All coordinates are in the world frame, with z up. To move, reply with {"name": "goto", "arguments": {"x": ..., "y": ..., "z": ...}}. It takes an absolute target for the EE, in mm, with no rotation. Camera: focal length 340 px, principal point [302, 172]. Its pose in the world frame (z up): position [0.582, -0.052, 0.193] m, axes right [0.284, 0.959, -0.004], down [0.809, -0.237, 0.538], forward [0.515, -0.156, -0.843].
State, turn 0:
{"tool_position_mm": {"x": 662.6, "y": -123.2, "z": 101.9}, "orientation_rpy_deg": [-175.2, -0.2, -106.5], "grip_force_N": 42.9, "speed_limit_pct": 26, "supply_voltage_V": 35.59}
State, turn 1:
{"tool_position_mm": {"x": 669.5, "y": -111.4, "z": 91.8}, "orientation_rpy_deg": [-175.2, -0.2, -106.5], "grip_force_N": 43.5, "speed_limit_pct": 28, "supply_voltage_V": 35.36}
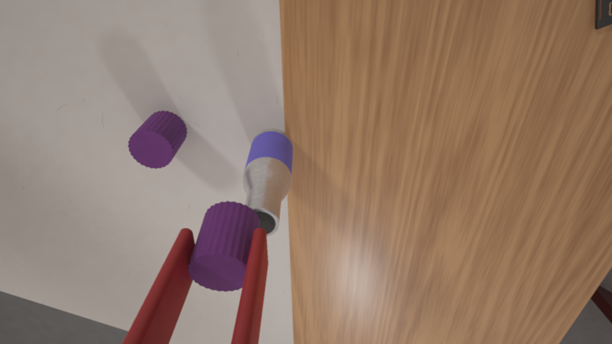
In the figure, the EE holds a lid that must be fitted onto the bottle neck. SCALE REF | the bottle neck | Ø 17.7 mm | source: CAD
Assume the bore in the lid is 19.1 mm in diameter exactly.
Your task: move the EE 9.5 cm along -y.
{"name": "goto", "arguments": {"x": 669.5, "y": -206.4, "z": 91.8}}
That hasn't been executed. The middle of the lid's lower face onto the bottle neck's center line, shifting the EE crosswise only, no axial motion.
{"name": "goto", "arguments": {"x": 676.9, "y": -101.5, "z": 91.8}}
